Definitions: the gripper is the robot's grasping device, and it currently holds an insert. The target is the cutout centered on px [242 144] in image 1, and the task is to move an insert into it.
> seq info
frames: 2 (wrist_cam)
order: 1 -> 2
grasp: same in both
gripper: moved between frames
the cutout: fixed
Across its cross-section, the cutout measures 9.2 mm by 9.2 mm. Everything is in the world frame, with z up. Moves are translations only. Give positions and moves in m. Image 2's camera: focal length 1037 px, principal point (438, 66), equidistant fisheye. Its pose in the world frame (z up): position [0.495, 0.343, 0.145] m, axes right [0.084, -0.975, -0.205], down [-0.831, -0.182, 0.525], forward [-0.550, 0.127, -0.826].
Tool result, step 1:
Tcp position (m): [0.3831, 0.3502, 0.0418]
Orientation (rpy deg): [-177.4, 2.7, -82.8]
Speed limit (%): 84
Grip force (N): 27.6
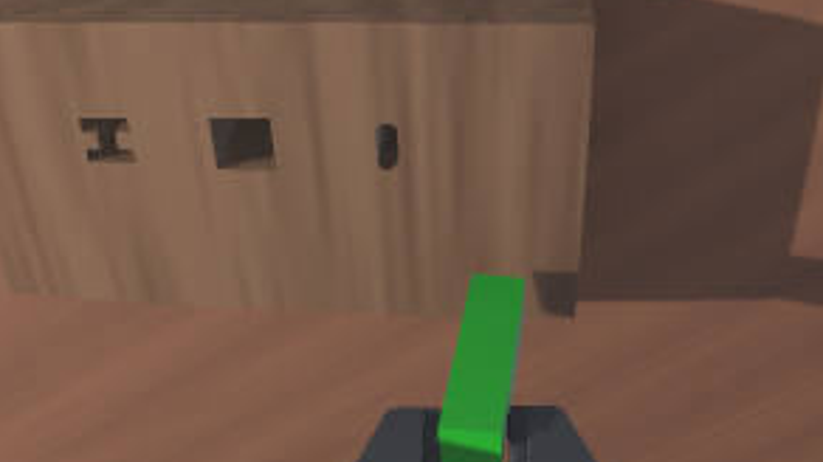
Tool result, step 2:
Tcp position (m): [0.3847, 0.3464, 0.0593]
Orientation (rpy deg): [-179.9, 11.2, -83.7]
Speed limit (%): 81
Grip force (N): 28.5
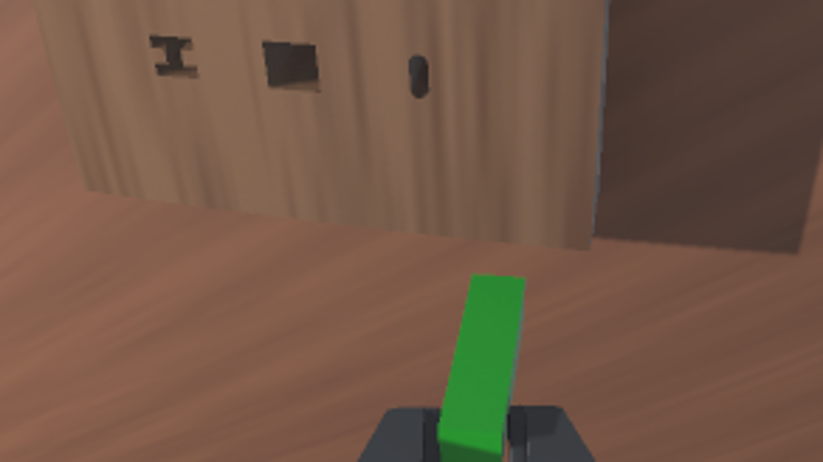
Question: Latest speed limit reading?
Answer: 81%
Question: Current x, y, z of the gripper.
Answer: [0.3847, 0.3464, 0.0593]
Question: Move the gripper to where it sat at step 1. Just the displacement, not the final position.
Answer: [-0.0016, 0.0038, -0.0175]
